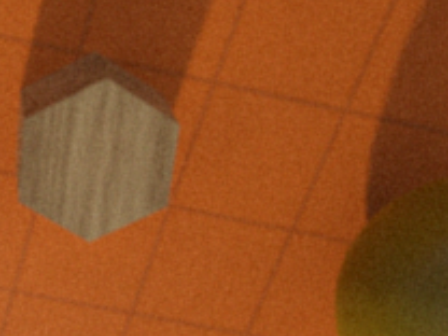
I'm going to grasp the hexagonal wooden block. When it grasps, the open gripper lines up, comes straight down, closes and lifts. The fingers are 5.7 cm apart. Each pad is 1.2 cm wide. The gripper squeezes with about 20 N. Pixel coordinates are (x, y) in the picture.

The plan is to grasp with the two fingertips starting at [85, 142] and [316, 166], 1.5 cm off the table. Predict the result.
A finger hits the hexagonal wooden block on the way in.
